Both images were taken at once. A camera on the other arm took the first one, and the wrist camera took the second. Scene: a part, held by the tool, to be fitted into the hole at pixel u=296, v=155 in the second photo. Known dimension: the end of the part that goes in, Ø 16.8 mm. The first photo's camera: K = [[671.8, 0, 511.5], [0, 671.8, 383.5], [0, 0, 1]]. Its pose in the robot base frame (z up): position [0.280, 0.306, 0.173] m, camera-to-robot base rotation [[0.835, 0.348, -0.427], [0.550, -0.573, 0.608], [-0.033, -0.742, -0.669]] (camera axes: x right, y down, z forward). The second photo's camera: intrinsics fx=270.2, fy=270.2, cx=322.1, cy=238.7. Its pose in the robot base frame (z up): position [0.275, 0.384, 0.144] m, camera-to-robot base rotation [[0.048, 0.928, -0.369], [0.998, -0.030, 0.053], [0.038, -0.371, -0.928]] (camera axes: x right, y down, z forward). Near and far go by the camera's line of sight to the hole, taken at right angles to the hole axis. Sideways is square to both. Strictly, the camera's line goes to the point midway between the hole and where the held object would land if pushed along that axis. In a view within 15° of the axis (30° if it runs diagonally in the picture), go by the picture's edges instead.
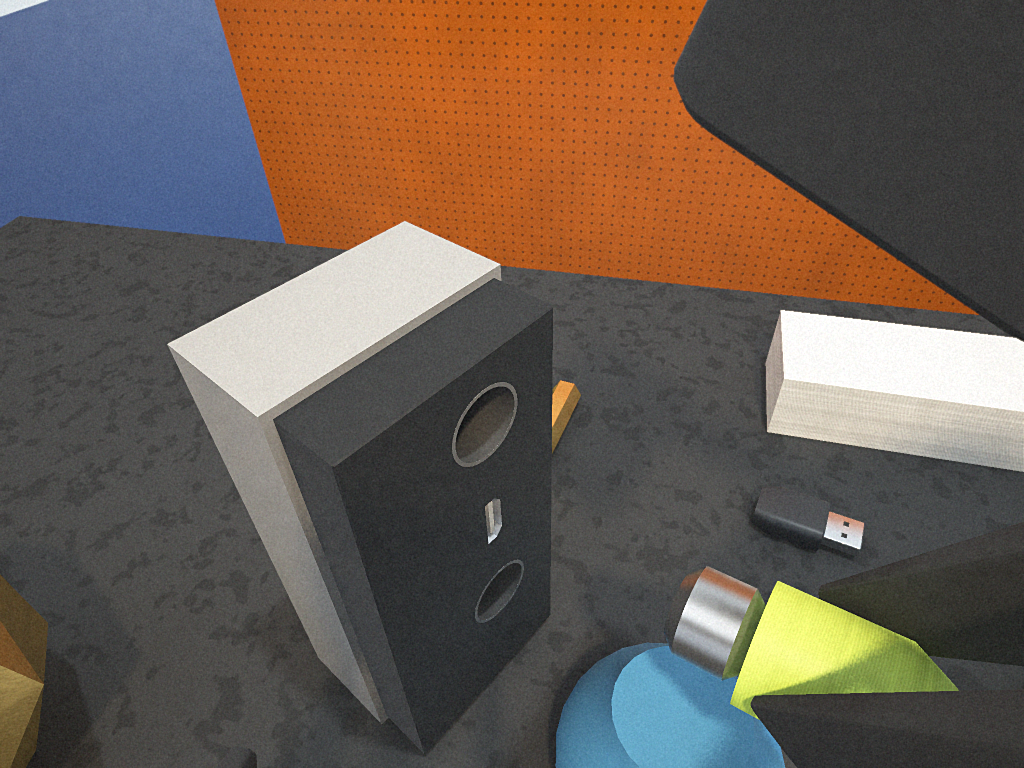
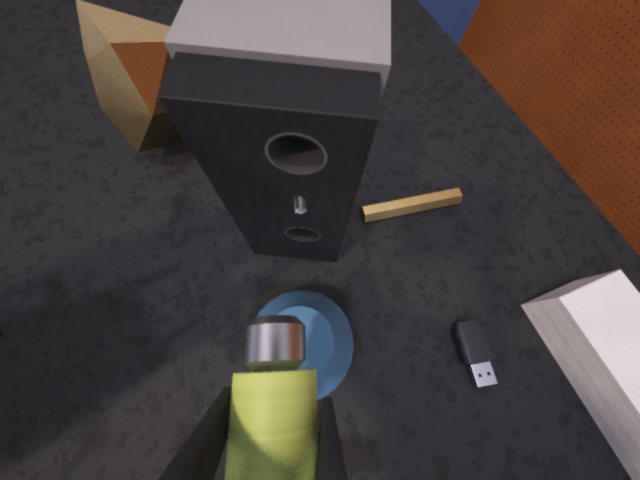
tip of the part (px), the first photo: [677, 603]
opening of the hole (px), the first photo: [485, 425]
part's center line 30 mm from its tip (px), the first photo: [854, 690]
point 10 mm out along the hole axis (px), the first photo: [523, 448]
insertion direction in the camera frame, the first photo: [-0.75, -0.43, 0.51]
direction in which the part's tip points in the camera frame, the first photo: [-0.83, -0.31, 0.46]
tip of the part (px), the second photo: [276, 318]
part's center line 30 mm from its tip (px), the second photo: [273, 442]
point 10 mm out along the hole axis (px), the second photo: [291, 183]
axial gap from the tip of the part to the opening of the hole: 46.7 mm
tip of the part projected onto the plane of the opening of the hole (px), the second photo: [297, 183]
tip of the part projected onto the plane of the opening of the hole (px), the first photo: [488, 475]
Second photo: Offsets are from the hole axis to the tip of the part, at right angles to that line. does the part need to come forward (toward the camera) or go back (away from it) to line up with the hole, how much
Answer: forward, 15.1 mm
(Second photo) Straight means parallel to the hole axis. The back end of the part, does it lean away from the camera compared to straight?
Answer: No
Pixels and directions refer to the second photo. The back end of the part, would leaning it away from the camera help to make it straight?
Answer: Yes
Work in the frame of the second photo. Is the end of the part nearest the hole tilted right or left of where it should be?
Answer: left
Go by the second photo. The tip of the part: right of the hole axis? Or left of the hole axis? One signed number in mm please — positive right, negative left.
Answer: +1.7
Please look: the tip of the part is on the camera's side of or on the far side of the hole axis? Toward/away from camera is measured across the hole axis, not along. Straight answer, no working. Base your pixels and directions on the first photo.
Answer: far side
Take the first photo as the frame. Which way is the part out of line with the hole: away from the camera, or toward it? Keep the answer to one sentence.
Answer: It is out of line away from the camera.
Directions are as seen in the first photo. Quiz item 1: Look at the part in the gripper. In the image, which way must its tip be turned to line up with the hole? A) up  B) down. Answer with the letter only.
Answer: A
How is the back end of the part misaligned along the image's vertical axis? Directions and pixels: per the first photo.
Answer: Tilted up
